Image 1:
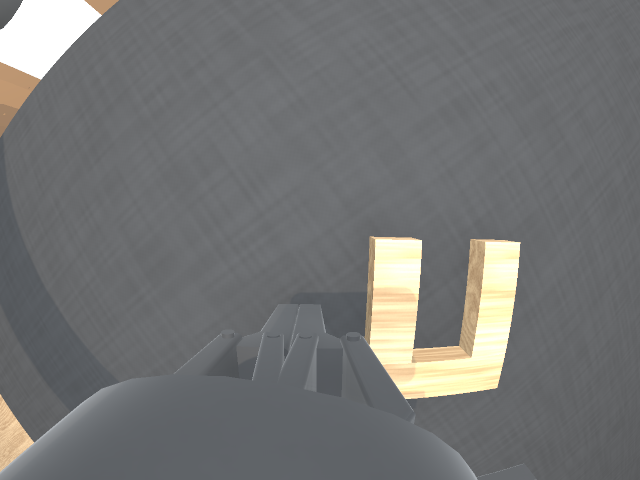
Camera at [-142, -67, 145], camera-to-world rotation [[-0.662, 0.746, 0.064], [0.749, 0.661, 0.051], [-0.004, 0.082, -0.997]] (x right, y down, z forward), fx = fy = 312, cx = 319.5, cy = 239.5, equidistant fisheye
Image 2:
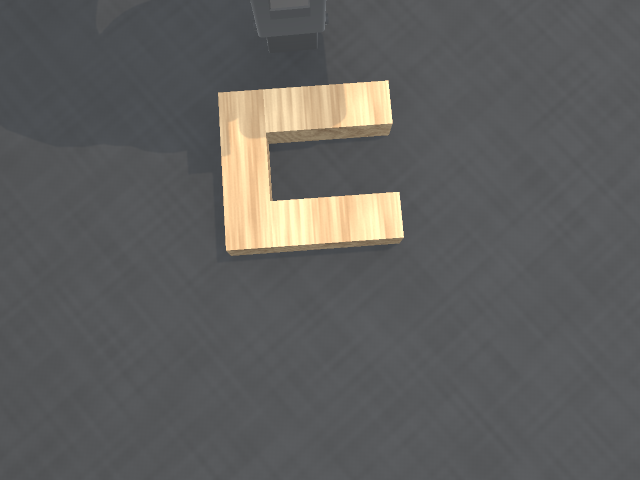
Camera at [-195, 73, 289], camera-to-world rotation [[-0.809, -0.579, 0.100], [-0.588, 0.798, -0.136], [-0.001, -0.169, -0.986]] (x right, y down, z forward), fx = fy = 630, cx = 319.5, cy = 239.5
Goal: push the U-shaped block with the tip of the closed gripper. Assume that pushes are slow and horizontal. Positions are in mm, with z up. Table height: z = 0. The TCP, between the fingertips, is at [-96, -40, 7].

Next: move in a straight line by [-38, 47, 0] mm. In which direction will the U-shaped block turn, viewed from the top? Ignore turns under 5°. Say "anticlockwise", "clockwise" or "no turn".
no turn

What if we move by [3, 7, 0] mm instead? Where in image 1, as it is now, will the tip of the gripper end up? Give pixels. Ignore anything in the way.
[306, 341]

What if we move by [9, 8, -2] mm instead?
[300, 349]
